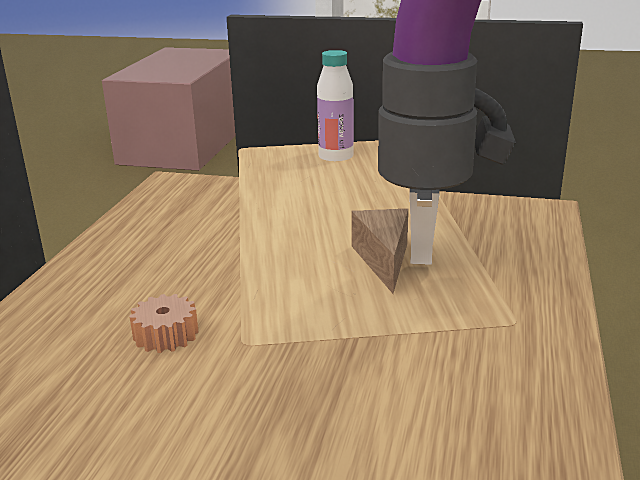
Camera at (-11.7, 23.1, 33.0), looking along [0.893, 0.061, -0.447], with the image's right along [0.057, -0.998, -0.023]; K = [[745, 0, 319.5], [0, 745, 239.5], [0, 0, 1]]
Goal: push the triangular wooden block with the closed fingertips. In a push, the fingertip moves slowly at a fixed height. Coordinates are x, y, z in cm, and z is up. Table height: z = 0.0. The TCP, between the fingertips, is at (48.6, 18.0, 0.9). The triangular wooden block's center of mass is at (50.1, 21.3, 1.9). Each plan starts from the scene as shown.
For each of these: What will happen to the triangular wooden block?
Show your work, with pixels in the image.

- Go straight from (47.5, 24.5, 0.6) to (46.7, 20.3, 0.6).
Center of mass: (384, 242)
Path: (349, 268) to (395, 272)
Looking along the push, its line passes 3.2 cm right of the center of mass.
Pushing on the right turns it counterclockwise.
Answer: It slides, and turns counterclockwise by about 35° (seen from above).

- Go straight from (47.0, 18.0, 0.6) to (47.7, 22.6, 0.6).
Center of mass: (384, 242)
Path: (421, 271) to (370, 267)
Looking along the push, its line passes 2.6 cm left of the center of mass.
Pushing on the left turns it clockwise.
Answer: It slides, and turns clockwise by about 45° (seen from above).

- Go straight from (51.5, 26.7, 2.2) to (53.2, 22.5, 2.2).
Center of mass: (384, 242)
Path: (326, 232) to (370, 225)
Looking along the push, its line passes 3.3 cm left of the center of mass.
Pushing on the left turns it clockwise.
Answer: It slides, and turns clockwise by about 30° (seen from above).
